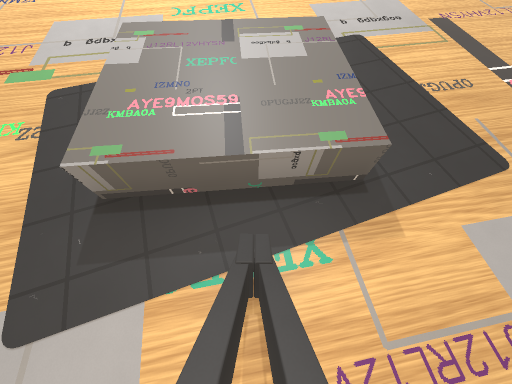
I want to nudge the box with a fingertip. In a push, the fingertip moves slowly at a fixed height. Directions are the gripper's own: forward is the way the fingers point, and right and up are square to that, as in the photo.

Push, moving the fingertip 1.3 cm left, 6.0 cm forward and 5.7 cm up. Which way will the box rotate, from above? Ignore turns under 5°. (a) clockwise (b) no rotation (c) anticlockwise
b
